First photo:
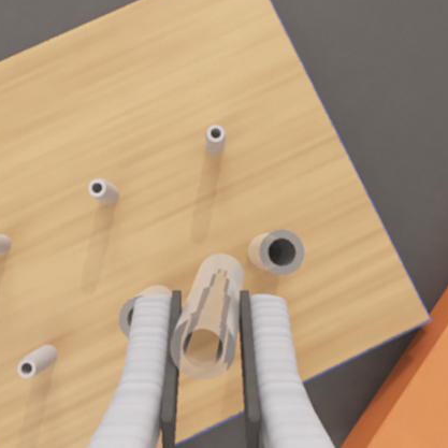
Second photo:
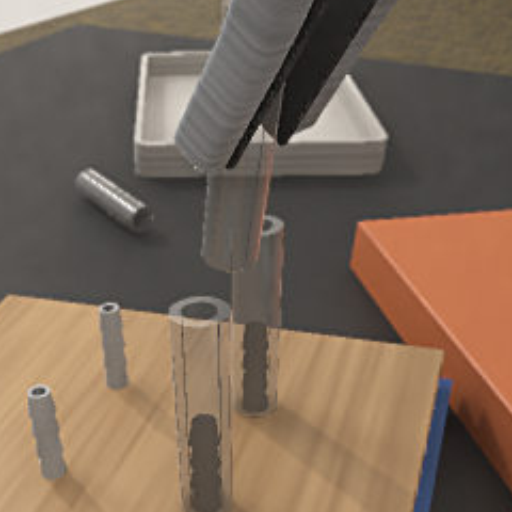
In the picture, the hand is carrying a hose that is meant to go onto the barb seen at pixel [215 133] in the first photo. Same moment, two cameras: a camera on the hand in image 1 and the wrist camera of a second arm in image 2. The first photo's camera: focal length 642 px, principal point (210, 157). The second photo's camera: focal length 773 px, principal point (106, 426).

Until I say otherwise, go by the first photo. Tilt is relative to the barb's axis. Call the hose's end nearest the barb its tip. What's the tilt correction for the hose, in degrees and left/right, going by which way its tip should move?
5° left
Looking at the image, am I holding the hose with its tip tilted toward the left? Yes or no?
No
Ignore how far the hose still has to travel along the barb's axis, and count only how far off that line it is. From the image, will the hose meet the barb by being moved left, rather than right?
Yes
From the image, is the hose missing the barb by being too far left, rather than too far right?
No
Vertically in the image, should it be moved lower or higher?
Higher
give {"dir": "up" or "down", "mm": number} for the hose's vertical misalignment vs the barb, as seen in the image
{"dir": "down", "mm": 33.0}
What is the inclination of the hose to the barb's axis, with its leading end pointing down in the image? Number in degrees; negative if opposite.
-12
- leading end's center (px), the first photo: (221, 275)
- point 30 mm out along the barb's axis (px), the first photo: (217, 105)
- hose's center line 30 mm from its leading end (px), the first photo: (208, 325)
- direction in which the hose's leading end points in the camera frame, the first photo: [0.08, -0.07, 0.99]
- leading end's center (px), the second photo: (229, 255)
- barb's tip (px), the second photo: (108, 307)
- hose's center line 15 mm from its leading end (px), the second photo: (239, 174)
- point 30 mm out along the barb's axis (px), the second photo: (92, 165)
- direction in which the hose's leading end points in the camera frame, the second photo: [0.02, 0.64, 0.77]
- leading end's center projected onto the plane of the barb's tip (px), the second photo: (230, 362)
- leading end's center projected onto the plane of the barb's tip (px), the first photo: (219, 272)
